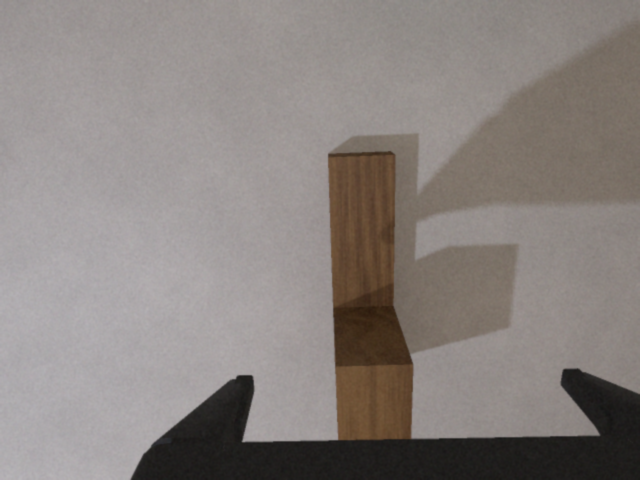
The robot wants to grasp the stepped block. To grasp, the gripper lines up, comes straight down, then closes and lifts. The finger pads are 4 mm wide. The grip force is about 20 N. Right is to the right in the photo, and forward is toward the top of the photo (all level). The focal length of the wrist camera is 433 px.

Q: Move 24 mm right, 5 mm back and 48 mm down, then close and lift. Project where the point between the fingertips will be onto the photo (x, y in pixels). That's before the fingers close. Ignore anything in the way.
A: (439, 326)

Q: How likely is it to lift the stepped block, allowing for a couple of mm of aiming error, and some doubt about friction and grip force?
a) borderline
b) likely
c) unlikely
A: a
